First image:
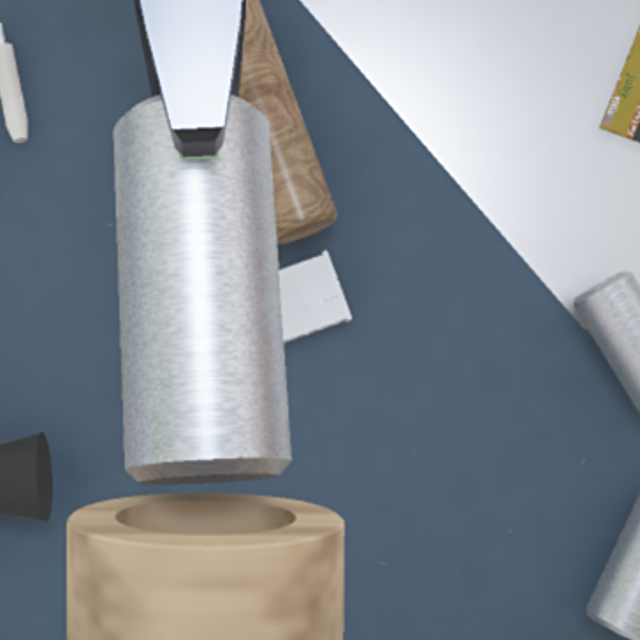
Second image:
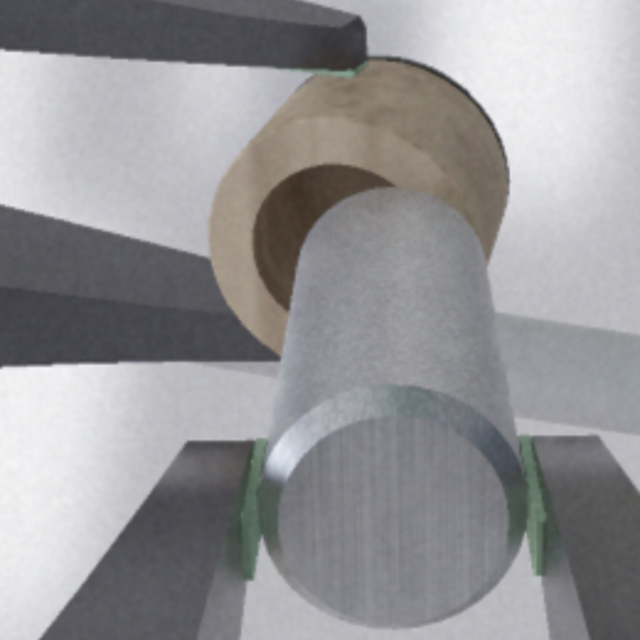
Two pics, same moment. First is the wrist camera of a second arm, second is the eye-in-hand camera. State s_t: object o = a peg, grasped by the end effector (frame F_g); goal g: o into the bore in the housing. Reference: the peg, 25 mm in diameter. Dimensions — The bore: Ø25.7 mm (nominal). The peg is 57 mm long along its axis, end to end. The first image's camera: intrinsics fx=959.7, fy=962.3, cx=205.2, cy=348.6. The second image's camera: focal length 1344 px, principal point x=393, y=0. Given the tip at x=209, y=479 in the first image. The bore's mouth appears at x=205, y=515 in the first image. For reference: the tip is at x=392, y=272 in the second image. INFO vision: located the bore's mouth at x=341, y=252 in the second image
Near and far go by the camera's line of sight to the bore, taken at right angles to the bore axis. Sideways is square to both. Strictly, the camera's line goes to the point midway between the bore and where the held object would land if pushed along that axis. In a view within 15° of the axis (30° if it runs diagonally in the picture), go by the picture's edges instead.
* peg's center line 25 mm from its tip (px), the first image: x=200, y=315
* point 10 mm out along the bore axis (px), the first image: x=206, y=444
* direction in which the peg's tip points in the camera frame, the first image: [0.05, 0.98, -0.19]
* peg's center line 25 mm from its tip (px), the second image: x=392, y=358
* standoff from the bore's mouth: 3.9 mm
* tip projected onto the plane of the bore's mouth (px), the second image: x=398, y=259
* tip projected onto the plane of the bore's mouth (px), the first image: x=208, y=505
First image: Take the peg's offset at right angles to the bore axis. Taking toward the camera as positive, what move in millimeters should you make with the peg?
7.8 mm
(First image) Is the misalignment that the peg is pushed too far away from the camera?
Yes
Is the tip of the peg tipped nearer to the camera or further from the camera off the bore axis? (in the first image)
nearer
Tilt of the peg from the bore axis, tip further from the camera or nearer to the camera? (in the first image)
nearer
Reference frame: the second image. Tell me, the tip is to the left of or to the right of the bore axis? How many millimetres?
7.2 mm right
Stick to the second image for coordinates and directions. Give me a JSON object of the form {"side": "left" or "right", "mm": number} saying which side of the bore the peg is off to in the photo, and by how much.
{"side": "right", "mm": 7.2}
